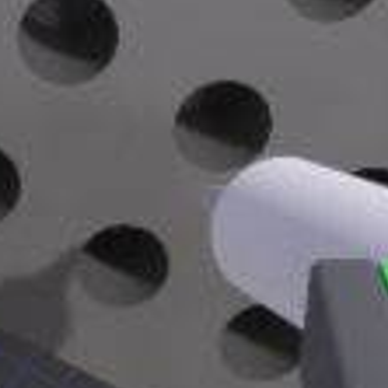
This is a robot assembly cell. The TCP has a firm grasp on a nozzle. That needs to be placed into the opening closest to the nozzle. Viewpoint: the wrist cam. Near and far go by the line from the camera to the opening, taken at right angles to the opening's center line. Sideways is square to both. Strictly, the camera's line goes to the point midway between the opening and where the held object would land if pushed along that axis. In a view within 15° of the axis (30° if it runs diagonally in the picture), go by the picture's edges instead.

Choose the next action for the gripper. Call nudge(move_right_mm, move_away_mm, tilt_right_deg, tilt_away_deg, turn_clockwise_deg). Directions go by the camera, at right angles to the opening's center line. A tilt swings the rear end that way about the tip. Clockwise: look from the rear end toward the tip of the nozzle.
nudge(5.9, 4.7, -14, 12, 0)
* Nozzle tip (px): x=205, y=193
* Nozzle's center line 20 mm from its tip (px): x=250, y=214
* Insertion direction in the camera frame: [-0.01, -0.48, 0.88]
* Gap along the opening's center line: 31 mm
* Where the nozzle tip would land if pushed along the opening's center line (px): x=180, y=114
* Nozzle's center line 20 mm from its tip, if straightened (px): x=224, y=254
